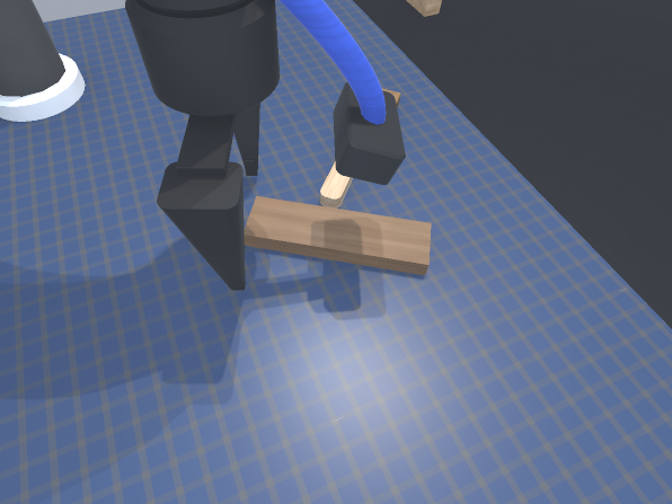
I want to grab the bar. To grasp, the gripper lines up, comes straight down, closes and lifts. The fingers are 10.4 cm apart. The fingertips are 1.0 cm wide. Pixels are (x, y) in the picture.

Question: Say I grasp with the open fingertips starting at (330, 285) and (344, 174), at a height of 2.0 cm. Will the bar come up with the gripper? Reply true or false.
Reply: false
